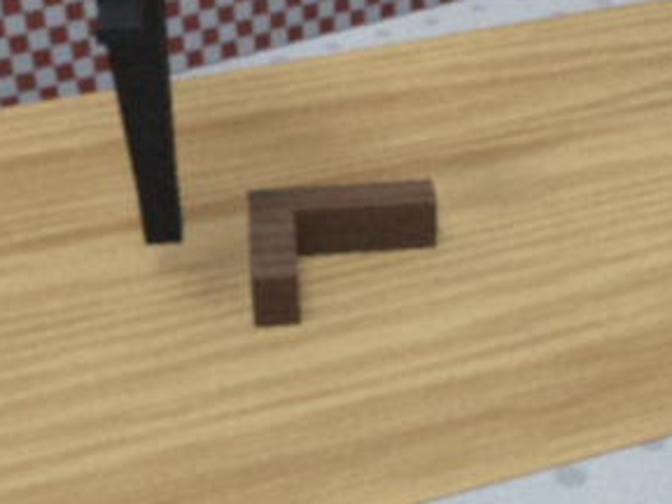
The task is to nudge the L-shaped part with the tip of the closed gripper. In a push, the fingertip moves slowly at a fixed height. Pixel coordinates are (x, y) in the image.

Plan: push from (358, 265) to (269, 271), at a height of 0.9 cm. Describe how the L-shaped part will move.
It slides, and turns clockwise by about 15° (seen from above).
